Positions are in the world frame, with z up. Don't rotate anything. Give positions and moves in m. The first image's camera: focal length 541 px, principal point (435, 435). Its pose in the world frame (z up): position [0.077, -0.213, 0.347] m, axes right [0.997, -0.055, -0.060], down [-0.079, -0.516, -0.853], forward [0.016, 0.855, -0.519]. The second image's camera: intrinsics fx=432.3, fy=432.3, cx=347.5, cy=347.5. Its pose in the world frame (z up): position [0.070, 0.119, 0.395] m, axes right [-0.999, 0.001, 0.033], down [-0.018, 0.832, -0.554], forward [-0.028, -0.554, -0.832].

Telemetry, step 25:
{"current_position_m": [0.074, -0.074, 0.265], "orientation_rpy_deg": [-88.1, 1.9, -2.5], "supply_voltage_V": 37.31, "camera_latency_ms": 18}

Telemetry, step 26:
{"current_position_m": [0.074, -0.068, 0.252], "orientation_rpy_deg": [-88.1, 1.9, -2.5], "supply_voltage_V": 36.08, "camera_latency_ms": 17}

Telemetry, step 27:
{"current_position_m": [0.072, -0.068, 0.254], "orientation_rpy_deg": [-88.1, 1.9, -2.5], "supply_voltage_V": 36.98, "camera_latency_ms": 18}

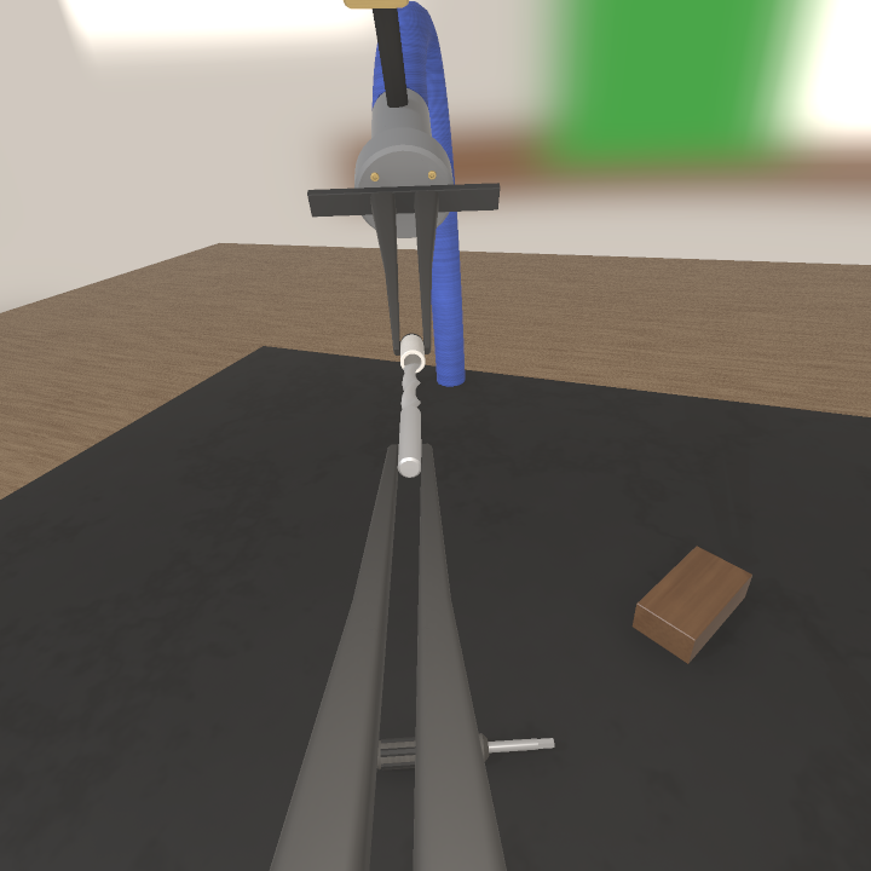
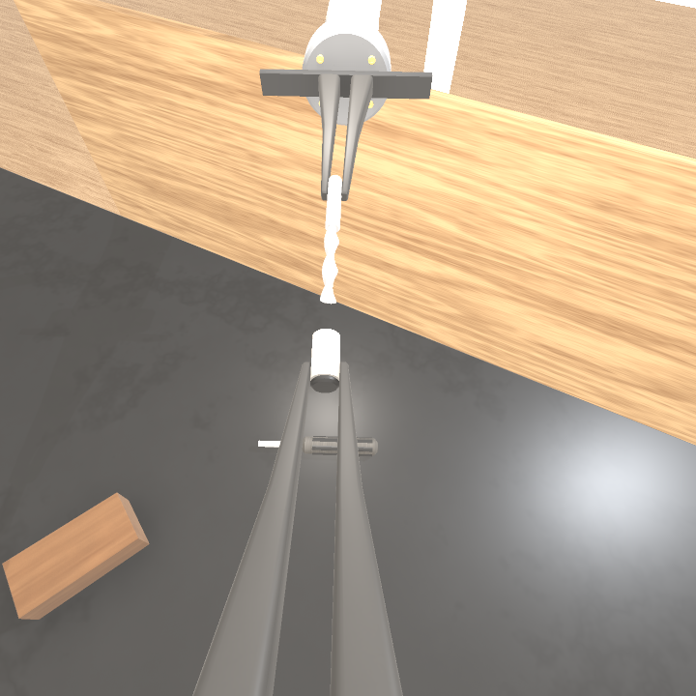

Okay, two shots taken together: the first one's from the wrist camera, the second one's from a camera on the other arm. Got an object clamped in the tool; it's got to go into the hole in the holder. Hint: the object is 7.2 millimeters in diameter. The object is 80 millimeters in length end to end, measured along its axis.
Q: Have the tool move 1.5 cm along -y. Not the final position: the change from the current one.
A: [0.000, -0.015, 0.000]
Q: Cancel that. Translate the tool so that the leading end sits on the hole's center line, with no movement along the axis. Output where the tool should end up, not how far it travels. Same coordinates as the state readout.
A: [0.072, -0.068, 0.250]
